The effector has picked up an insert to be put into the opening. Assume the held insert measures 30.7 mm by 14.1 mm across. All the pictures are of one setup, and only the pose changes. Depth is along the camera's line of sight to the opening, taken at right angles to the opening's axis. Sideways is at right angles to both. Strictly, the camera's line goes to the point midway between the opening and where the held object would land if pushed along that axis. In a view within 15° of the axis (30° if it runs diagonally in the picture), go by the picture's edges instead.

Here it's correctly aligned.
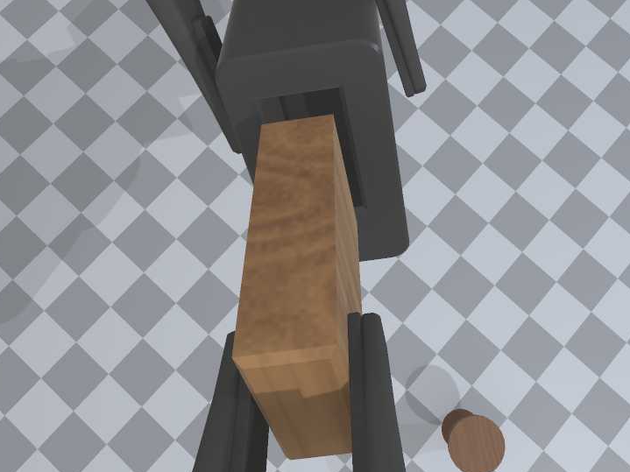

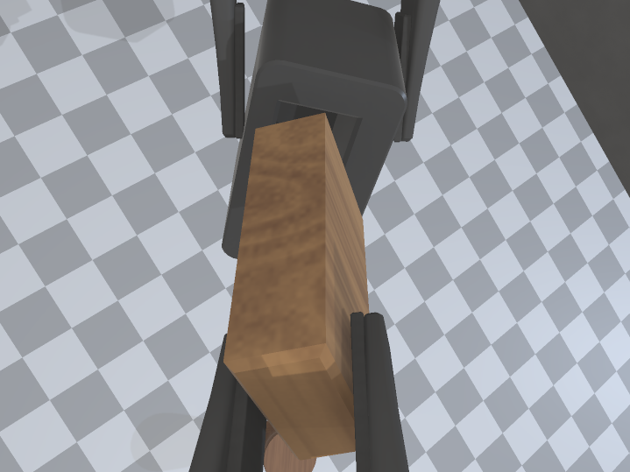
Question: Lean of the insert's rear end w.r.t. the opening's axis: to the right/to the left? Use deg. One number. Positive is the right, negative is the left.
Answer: 0
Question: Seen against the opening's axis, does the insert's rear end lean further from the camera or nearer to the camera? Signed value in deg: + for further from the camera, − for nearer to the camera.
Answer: 0
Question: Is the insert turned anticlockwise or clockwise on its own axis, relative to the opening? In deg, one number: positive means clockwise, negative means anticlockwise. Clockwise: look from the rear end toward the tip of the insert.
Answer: -30
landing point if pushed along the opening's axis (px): [313, 140]
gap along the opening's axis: 11.5 mm

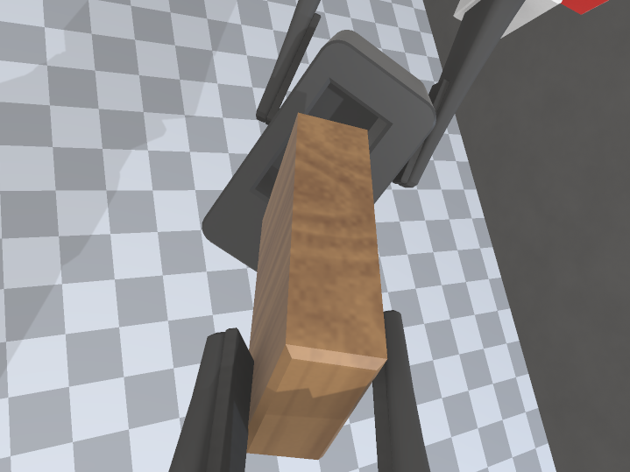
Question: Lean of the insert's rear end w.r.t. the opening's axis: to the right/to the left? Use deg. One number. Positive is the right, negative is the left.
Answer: 13
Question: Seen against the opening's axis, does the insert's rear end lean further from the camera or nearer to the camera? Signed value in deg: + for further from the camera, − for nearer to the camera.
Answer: 21
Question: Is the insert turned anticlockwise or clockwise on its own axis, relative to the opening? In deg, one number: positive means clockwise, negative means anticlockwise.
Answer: -17
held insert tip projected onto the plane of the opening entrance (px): [321, 147]
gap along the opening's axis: 22.1 mm

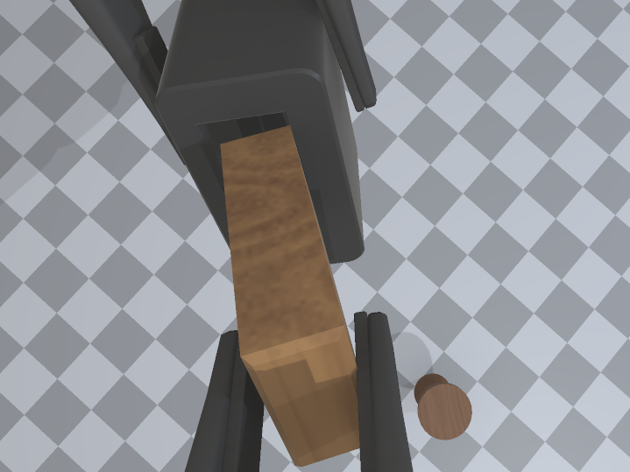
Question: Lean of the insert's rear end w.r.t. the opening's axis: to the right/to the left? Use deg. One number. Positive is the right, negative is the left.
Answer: 8
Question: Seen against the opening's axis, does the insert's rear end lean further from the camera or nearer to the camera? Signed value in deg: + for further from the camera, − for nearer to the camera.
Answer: -12
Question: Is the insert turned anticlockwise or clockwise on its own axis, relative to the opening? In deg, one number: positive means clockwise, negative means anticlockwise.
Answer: 0
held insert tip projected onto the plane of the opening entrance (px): [274, 177]
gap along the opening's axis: 3.5 mm

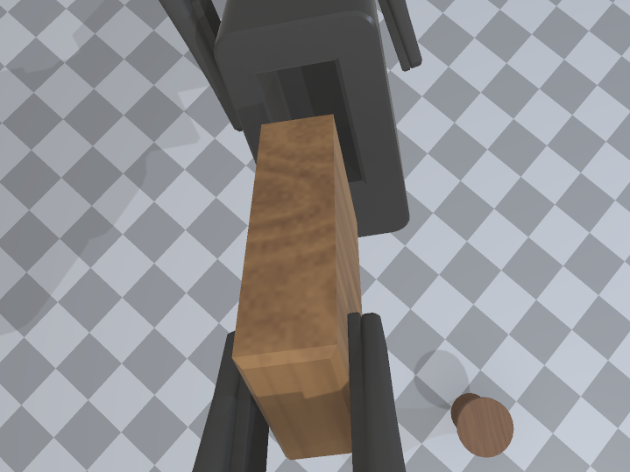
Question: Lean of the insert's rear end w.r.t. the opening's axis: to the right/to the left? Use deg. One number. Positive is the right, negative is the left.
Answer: 0
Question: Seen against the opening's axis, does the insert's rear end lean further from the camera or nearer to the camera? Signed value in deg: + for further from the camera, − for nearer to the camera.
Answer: 0
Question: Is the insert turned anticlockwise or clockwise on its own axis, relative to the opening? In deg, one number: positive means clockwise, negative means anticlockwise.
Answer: 2
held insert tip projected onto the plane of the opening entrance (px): [313, 142]
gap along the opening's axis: 10.7 mm

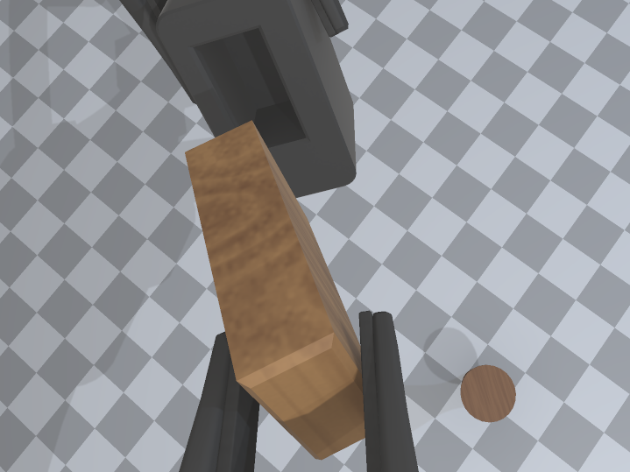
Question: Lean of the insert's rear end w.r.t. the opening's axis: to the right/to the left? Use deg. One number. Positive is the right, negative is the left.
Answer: 18
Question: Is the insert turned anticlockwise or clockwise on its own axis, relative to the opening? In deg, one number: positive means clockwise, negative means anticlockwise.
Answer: -1
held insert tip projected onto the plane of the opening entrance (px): [265, 94]
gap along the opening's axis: 36.5 mm

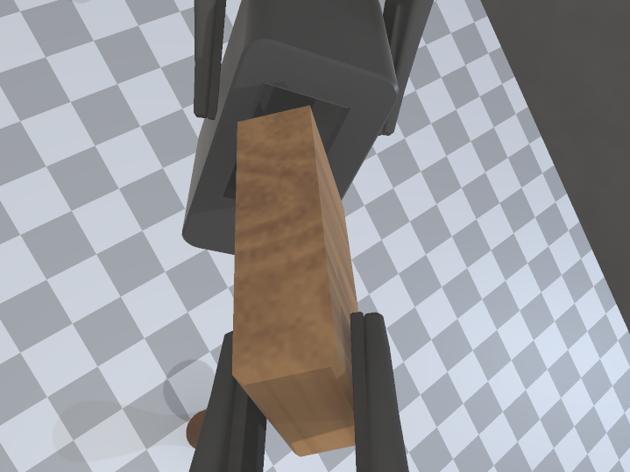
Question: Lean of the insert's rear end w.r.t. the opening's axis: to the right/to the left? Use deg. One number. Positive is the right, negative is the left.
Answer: 3
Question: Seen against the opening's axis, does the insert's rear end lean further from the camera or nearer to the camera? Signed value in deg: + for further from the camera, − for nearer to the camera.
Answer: 2
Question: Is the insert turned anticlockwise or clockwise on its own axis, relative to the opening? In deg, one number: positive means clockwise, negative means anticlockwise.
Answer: -34
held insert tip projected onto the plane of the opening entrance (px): [294, 143]
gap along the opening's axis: 6.9 mm

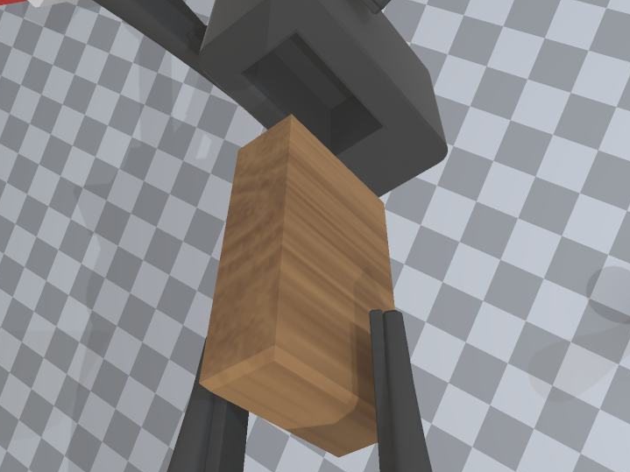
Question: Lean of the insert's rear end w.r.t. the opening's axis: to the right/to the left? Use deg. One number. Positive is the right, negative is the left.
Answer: 0
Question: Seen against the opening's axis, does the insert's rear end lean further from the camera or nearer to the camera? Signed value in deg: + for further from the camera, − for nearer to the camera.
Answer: 0
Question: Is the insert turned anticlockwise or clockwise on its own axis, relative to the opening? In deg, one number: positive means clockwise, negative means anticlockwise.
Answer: 0
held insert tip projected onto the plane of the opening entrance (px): [315, 104]
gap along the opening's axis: 25.9 mm
